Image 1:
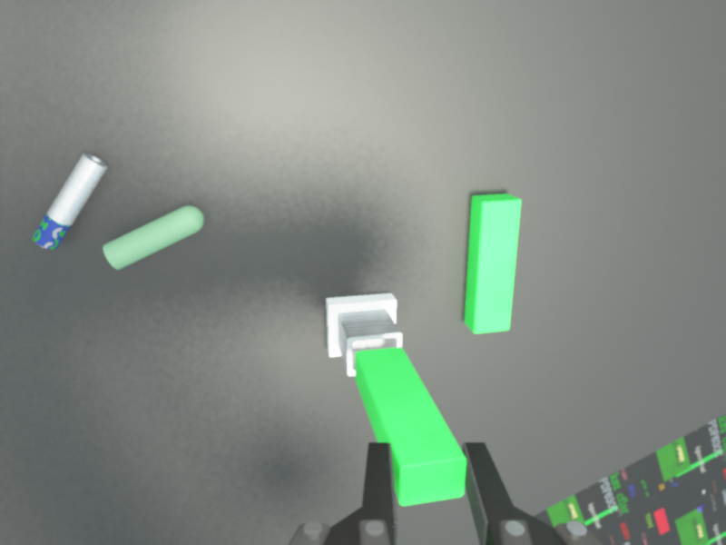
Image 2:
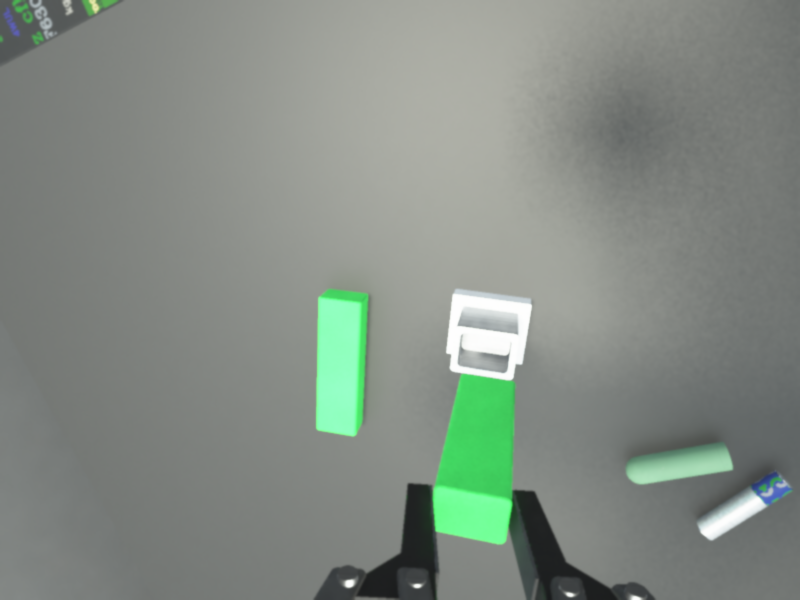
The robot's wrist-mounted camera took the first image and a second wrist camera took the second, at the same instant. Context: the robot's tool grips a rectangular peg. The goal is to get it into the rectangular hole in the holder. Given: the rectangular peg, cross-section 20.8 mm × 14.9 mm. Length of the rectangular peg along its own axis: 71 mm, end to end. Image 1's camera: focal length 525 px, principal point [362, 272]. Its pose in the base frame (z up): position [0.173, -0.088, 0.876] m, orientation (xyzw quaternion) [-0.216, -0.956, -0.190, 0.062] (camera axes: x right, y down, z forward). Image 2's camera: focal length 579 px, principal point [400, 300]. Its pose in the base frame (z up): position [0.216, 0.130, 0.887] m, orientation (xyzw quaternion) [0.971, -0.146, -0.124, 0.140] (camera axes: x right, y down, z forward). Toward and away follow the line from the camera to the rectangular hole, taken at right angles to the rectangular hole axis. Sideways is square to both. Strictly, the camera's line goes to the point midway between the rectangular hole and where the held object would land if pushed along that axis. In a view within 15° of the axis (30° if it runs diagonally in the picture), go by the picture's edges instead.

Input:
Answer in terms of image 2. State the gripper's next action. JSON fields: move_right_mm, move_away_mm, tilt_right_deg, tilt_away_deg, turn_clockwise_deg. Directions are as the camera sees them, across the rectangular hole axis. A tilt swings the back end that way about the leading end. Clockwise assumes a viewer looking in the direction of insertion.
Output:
{"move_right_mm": -3.1, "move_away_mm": -7.3, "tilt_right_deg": 0, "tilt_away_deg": 0, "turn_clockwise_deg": 0}
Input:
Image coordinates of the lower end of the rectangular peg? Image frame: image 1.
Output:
[379, 364]
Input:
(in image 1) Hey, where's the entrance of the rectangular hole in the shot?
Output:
[374, 354]
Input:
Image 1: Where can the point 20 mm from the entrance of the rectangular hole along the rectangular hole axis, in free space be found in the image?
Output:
[384, 376]
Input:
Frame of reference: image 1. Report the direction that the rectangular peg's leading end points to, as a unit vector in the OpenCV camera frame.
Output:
[-0.20, -0.34, 0.92]
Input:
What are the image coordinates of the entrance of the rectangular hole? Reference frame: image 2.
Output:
[483, 353]
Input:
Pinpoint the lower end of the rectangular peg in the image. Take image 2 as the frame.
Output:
[485, 394]
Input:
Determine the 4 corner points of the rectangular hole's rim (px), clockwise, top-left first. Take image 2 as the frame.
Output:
[460, 332], [512, 340], [506, 373], [456, 366]
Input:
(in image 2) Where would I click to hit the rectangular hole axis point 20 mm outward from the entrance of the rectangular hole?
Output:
[480, 373]
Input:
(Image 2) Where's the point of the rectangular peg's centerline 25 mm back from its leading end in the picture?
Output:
[481, 427]
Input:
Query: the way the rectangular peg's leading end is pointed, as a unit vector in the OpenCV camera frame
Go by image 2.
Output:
[0.20, -0.31, 0.93]
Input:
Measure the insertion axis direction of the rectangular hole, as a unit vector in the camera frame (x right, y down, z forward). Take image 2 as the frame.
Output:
[0.20, -0.31, 0.93]
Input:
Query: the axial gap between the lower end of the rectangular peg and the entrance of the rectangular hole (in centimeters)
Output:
2.16
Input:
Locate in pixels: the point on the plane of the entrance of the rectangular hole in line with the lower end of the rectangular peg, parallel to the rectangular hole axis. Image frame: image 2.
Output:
[489, 370]
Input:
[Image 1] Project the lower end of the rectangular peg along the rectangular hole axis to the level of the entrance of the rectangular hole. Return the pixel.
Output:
[368, 341]
